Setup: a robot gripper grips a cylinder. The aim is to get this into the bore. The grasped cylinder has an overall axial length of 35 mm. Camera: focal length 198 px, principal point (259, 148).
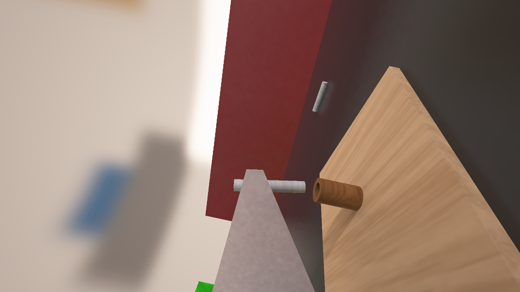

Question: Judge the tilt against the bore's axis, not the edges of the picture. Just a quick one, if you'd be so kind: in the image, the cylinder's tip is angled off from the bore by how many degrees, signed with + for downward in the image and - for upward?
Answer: -10°
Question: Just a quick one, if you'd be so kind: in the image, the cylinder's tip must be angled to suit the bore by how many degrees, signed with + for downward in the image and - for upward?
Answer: +10°
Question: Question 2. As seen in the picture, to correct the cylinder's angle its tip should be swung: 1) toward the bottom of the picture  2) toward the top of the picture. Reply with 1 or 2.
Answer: 1
